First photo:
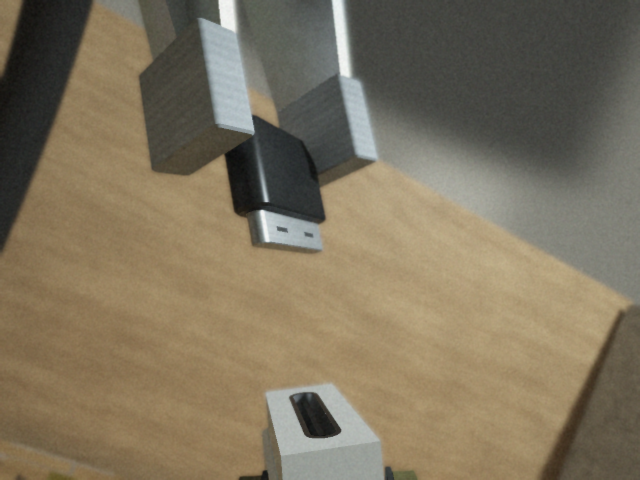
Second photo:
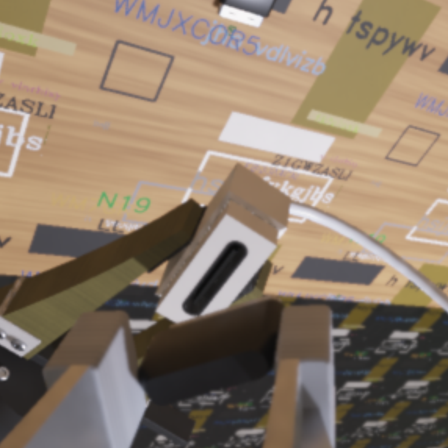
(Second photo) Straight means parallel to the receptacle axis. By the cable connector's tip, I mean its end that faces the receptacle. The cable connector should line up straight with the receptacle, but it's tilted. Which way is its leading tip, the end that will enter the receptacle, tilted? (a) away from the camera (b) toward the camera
a

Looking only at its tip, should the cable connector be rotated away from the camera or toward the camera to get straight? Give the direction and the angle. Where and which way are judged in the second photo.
Toward the camera, 10.5°

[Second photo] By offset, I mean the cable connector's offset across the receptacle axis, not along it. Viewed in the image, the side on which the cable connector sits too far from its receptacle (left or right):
Right

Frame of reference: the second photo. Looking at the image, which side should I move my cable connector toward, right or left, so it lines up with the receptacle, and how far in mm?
Left, 5 mm

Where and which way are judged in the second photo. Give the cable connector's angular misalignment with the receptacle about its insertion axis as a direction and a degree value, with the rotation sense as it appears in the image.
clockwise 35.1 deg

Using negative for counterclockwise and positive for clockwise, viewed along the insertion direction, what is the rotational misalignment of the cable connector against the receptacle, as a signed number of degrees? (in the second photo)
+35.1°

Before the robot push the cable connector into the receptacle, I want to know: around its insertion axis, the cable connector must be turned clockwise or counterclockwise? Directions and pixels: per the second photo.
Counterclockwise

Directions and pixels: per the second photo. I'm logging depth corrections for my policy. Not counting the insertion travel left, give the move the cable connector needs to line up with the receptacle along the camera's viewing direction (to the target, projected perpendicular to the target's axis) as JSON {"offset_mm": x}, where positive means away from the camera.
{"offset_mm": 14}

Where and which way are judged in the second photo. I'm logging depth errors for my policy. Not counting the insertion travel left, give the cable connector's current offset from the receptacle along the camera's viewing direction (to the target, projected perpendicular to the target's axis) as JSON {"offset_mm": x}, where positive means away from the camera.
{"offset_mm": -14}

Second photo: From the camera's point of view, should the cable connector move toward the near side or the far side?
Toward the far side.

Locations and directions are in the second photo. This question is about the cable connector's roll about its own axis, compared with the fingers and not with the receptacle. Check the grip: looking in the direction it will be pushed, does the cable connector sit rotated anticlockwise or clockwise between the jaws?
It sits rotated anticlockwise between the jaws.

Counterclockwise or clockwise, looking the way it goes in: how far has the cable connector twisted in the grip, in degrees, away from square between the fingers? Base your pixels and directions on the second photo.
counterclockwise, 16.4 degrees

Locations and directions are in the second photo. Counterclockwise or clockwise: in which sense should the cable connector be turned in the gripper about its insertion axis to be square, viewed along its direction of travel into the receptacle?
Clockwise
